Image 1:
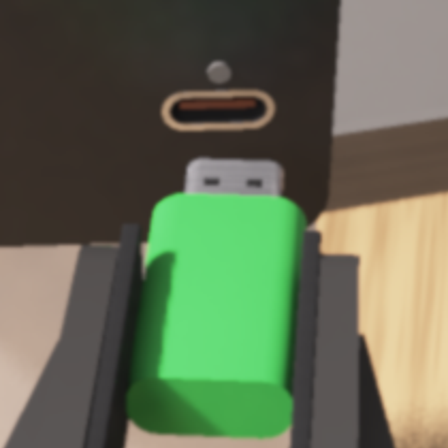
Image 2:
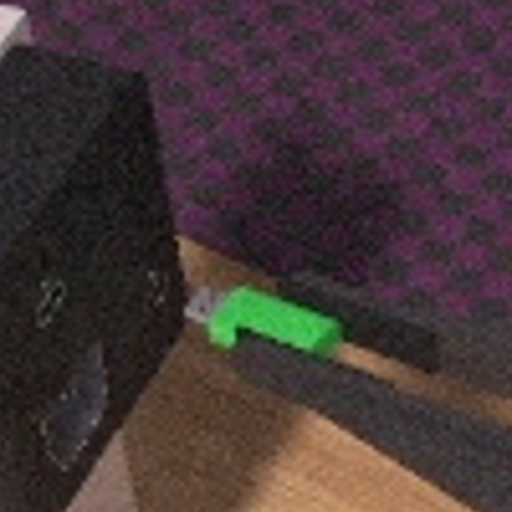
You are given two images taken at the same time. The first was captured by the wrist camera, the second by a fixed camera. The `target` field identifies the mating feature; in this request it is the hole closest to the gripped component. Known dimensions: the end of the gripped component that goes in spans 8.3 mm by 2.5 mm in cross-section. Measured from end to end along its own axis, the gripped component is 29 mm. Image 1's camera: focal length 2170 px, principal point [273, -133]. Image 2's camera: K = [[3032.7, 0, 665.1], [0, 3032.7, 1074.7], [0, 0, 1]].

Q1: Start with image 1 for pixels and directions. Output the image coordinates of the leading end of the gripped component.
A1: [235, 170]
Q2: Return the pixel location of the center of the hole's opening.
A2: [218, 110]
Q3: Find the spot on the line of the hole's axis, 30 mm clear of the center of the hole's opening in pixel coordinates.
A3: [243, 347]
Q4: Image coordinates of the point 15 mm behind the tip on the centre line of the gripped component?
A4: [223, 285]
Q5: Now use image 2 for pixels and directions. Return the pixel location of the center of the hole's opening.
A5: [157, 292]
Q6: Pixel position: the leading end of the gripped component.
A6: [194, 301]
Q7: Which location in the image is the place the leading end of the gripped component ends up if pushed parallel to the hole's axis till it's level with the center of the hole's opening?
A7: [160, 292]
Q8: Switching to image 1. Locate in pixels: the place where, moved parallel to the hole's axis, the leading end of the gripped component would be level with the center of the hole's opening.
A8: [229, 118]
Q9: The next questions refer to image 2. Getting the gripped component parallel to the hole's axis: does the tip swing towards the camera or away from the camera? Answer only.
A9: Towards
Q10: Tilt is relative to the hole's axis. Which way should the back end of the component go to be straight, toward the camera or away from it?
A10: Away from the camera, by 6°.
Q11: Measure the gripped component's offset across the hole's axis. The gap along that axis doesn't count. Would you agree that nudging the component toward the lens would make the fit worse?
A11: No
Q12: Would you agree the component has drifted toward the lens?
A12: No
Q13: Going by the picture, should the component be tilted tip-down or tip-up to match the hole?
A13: tip-down
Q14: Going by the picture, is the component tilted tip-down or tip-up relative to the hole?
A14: tip-up
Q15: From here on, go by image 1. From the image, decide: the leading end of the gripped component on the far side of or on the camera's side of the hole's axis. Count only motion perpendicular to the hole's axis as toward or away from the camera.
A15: Far side
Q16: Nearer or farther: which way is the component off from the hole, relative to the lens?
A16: Farther
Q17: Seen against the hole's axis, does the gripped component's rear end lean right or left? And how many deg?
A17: 8 deg left
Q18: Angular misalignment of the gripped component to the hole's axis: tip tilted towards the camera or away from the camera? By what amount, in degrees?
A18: 2 deg away
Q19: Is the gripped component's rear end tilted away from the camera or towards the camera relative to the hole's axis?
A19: Towards
